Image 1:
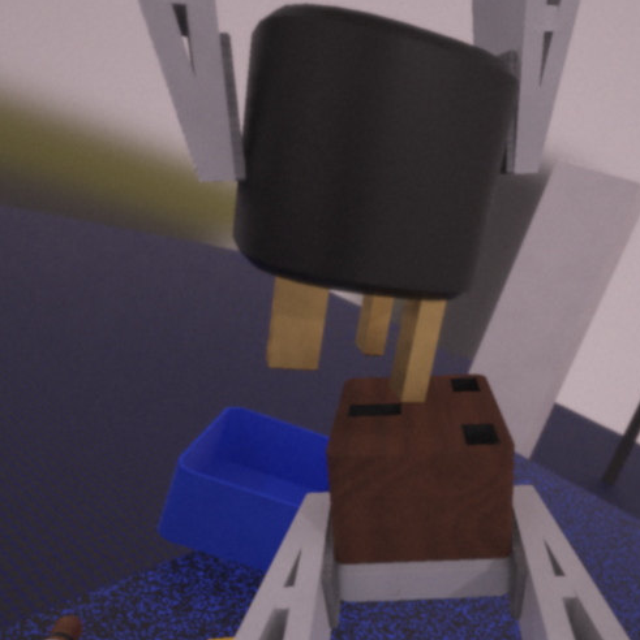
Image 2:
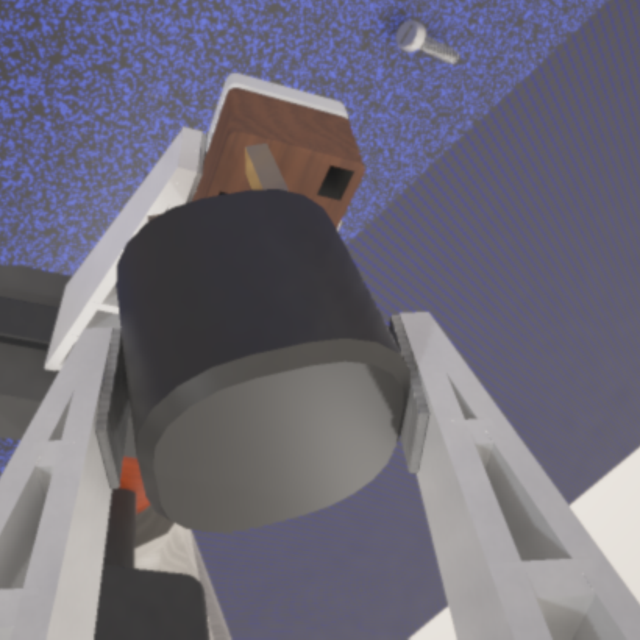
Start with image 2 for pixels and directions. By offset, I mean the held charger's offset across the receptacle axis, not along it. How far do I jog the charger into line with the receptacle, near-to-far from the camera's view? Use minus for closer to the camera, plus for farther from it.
+6.9 mm
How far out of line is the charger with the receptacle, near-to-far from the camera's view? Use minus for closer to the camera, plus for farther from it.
-6.9 mm
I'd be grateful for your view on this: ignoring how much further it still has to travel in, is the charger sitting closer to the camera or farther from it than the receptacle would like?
closer
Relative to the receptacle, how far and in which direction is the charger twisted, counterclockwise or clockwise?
It's twisted 19.5° counterclockwise.
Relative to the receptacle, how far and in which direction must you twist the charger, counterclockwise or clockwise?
Twist it 19.5° clockwise.
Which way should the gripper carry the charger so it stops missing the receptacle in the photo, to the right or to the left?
It should carry it to the right.
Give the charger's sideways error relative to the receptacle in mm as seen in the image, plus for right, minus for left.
-12.8 mm
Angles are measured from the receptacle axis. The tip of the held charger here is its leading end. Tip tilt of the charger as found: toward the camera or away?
As found, the tip is tilted 4.4° toward the camera.
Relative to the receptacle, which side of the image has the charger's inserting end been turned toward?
Left
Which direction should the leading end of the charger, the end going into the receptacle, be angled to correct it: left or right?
right
